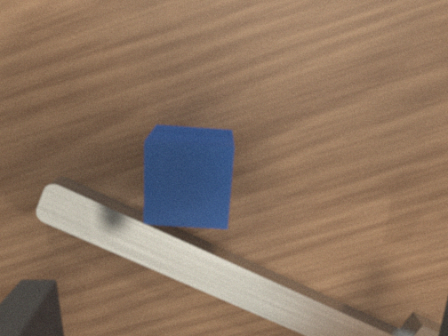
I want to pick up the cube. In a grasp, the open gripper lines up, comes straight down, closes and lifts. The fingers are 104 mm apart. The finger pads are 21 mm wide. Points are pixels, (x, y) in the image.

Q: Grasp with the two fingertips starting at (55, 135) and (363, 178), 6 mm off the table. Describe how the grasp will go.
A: It's held firmly, and lifts cleanly.
